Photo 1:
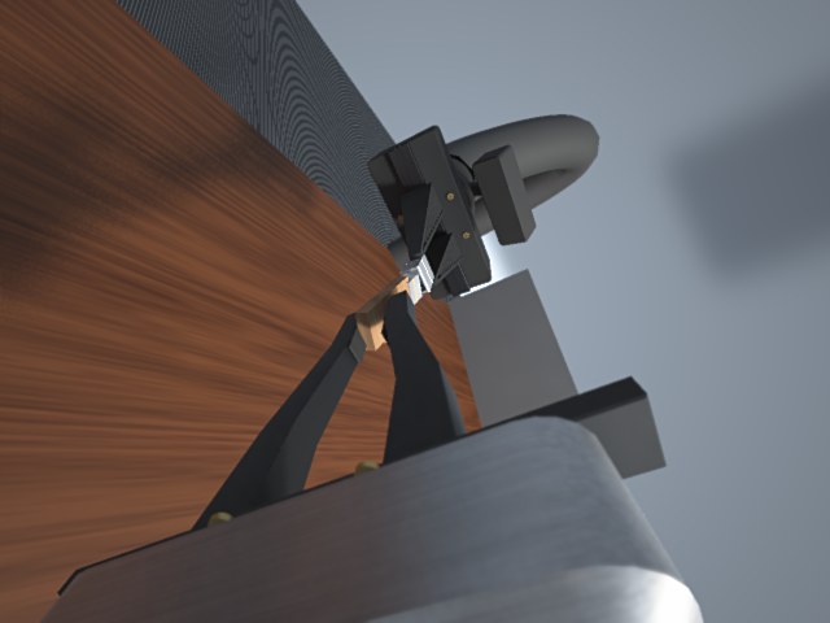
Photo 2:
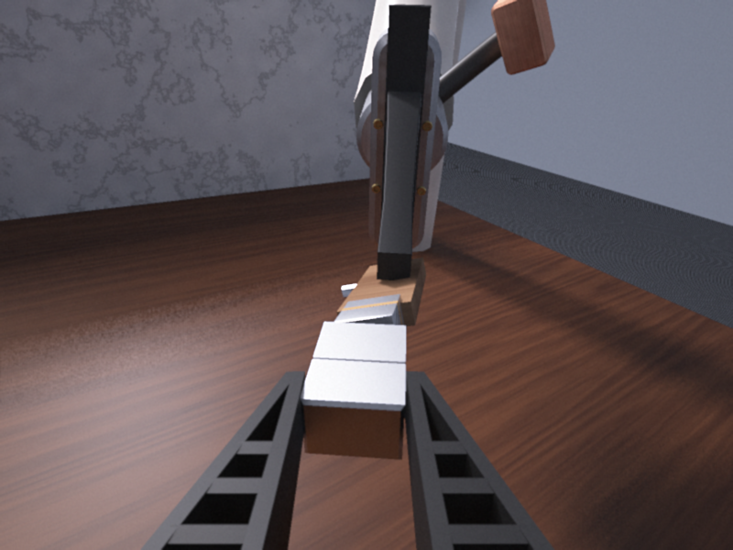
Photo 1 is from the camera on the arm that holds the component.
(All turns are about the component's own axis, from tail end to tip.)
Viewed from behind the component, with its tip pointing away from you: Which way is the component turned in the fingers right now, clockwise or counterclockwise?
clockwise
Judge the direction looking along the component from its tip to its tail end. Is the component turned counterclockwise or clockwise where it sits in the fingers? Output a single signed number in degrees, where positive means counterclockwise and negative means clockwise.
17
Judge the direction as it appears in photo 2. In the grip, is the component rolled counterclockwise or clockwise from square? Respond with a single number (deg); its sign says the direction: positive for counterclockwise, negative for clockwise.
17
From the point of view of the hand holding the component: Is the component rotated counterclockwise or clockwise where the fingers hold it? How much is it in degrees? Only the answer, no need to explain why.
17 degrees clockwise
